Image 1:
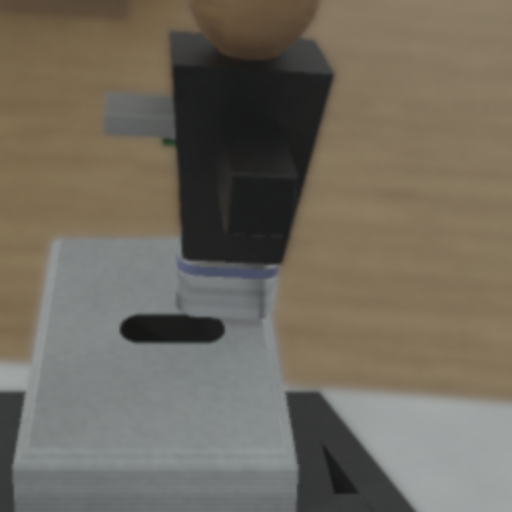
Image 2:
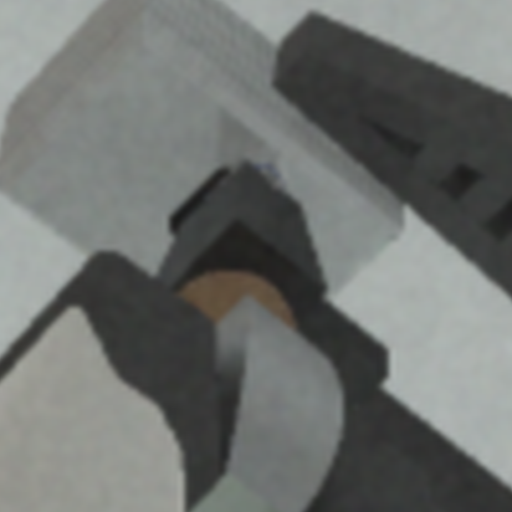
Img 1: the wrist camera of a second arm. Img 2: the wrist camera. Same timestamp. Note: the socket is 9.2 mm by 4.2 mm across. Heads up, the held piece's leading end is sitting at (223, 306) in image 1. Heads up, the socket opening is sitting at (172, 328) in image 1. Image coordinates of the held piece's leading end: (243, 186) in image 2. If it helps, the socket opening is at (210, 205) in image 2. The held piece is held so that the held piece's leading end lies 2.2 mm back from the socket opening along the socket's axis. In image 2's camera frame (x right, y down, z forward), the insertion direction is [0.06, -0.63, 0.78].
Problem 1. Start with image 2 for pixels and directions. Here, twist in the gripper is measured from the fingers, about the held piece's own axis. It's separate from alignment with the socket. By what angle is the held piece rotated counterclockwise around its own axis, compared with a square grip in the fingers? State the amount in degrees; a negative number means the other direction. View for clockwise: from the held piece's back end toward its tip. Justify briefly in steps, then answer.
Across its tip, its midline runs from (227, 173) to (258, 198)
Square in the fingers, that would run from (227, 173) to (258, 198)
So it's rolled about 0°
Final answer: 0

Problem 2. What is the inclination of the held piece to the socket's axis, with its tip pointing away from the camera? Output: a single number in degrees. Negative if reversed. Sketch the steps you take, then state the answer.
Tip at (243, 186)
30 mm back along its center line: (223, 353)
If it were straight, that would be at (232, 391)
The difference has a component of 35.5 px towards the camera
At about 11.07 px/mm, that's 35.5 / 11.07 = 3.2 mm
Its back end leans asin(3.2 / 30) = 6° that way, so its tip points away from the camera
Final answer: 6

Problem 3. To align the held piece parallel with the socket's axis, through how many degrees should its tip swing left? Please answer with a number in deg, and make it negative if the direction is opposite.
2

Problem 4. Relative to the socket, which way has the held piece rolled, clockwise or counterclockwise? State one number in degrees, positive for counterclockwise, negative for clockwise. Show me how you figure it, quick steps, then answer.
Across its tip, its midline runs from (227, 173) to (258, 198)
Matched to the socket, that would run from (228, 173) to (258, 198)
So it's rolled about 1° counterclockwise
Final answer: 1

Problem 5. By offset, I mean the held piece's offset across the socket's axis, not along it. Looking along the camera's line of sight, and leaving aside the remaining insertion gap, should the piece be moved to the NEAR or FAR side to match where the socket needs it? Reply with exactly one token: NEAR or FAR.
FAR

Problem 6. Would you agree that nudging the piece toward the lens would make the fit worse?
Yes
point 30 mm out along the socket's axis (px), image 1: (174, 2)
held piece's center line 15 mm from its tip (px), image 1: (238, 144)
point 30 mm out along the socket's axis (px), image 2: (195, 408)
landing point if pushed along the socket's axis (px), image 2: (244, 172)
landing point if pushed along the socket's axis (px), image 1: (223, 328)
